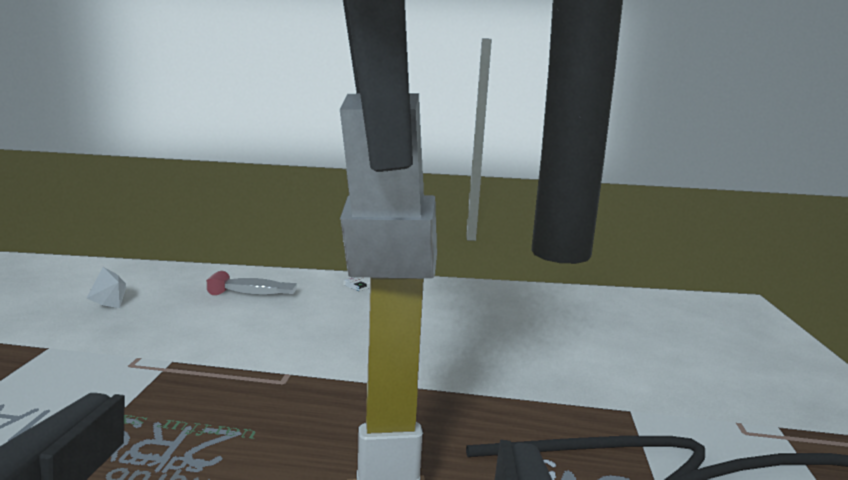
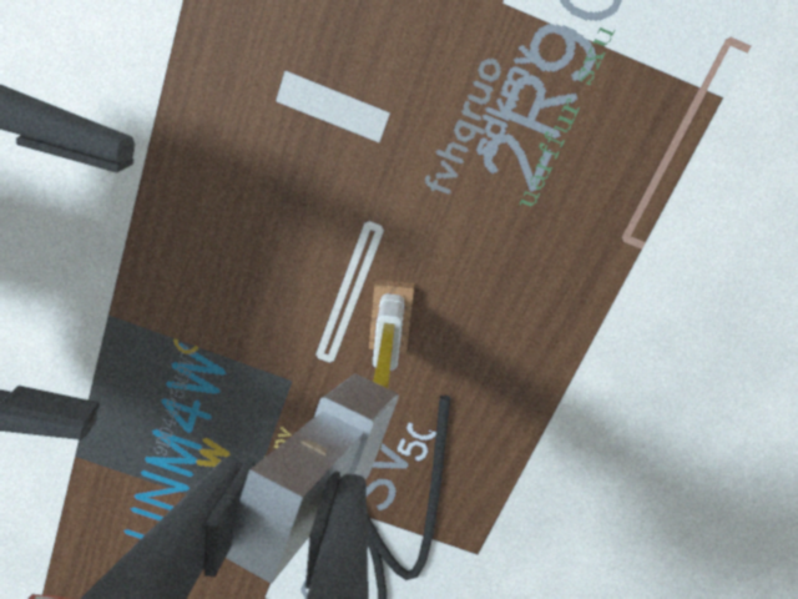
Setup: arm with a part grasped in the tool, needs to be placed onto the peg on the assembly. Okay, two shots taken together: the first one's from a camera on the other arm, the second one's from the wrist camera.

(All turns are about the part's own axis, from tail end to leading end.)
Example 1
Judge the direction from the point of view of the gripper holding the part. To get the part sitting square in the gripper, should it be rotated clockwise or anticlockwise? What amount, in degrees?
Anticlockwise, 14 degrees

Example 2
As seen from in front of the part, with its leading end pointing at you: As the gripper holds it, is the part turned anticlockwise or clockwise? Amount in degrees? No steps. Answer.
Anticlockwise, 14 degrees

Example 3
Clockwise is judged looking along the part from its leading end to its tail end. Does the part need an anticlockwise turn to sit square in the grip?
No

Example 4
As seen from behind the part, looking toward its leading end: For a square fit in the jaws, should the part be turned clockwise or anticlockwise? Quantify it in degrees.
Anticlockwise, 14 degrees
